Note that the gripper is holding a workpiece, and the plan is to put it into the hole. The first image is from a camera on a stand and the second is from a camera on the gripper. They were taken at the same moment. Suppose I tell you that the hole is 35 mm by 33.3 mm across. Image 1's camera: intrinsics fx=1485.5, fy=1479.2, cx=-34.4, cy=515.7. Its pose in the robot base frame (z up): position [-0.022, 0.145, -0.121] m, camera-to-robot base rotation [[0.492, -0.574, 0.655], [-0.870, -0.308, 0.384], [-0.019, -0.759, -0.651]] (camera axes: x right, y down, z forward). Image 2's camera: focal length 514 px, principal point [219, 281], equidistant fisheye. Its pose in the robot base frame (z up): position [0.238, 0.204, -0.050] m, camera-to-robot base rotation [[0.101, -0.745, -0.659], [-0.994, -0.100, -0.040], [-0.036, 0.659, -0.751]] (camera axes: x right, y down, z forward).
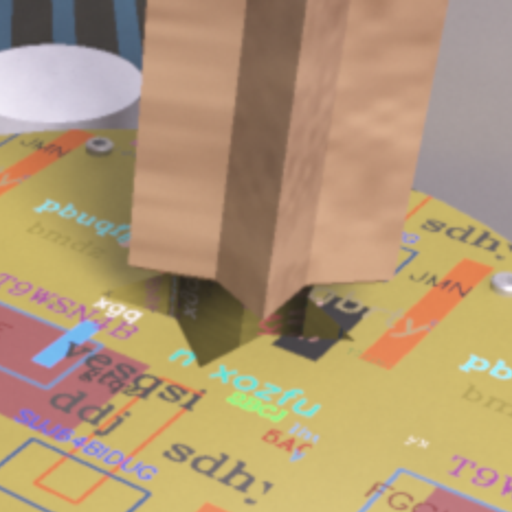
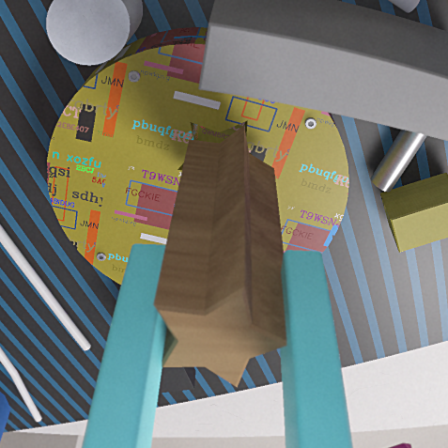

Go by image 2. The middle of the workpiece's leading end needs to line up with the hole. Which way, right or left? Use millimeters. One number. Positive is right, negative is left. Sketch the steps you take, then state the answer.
Tip at [227, 165], hole at [220, 155]
Gap along the axis ≈ 6.8 mm
Pushed straight in, it lands at [227, 156]
Its miss has a component of 7.1 px right
Scale that way ≈ 2.57 px/mm
Offset = 7.1 / 2.57 = 2.8 mm
Final answer: -2.8
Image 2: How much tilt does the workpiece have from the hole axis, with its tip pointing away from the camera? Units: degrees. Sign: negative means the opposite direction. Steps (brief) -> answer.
Tip at [227, 165]
50 mm back along its center line: [223, 238]
If it were straight, that would be at [223, 244]
The difference has a component of 5.3 px toward the camera
At about 2.68 px/mm, that's 5.3 / 2.68 = 2.0 mm
Its rear end leans asin(2.0 / 50) = 2° that way, so its tip points away from the camera
Final answer: 2
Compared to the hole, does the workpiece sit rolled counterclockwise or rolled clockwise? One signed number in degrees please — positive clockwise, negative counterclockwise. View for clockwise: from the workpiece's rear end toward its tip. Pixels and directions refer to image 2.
-14
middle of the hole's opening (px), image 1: [233, 295]
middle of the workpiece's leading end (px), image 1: [257, 257]
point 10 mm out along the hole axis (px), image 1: [240, 230]
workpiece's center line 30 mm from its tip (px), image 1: [287, 34]
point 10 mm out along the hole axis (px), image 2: [219, 168]
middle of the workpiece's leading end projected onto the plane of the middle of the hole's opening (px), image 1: [252, 300]
